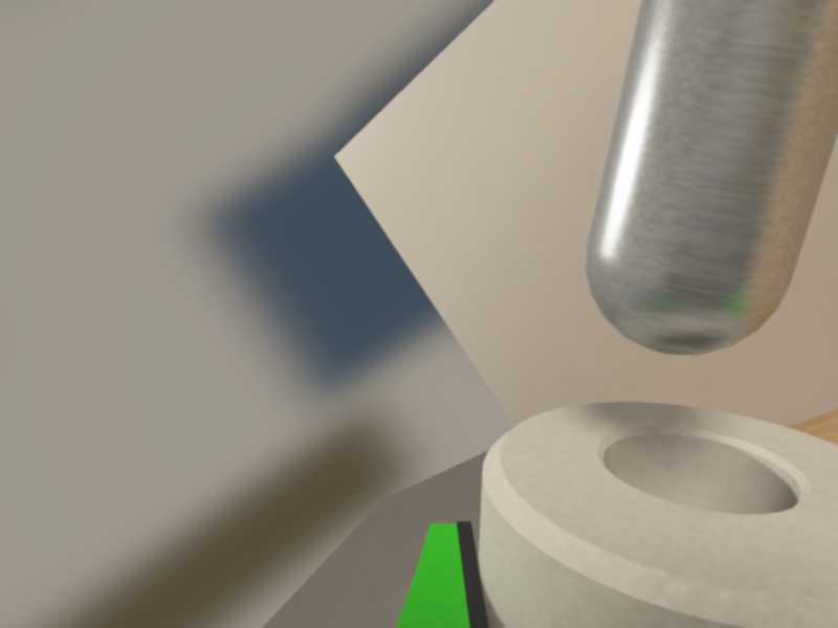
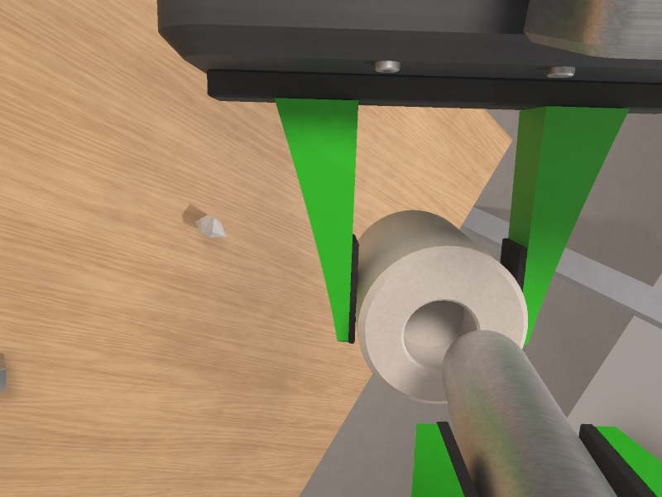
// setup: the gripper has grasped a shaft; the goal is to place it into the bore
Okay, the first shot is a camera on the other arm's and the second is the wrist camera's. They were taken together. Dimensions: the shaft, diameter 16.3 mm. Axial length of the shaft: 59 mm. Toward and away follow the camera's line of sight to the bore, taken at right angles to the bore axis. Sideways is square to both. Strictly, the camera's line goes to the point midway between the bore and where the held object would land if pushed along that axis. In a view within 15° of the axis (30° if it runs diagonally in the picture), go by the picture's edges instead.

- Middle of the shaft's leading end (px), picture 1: (660, 348)
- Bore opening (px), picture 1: (697, 464)
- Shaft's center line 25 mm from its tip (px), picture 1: (739, 49)
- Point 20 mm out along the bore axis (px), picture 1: (723, 252)
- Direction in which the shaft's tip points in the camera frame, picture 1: [-0.15, 0.95, 0.26]
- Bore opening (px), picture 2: (440, 336)
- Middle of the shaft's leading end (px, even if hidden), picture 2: (478, 356)
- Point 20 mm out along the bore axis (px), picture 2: (464, 380)
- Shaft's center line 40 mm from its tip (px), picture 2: (530, 481)
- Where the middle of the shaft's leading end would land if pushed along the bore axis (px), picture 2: (463, 333)
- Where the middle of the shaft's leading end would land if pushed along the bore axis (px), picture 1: (647, 467)

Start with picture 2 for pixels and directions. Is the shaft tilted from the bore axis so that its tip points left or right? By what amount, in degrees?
Right, 5°

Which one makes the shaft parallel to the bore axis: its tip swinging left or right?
Left

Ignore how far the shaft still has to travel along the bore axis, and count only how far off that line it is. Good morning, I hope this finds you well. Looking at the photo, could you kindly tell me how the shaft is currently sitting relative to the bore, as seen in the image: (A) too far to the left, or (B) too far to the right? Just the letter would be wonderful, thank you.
B

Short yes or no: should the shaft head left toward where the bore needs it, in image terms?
Yes

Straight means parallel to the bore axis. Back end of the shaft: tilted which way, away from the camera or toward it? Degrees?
Toward the camera, 7°

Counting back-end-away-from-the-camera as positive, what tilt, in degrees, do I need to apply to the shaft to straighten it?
7 degrees

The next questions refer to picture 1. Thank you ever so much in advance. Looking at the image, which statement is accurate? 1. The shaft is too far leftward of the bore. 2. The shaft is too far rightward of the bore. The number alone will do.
1

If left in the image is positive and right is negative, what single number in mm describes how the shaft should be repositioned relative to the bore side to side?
-4.2 mm

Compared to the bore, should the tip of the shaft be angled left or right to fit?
Right.
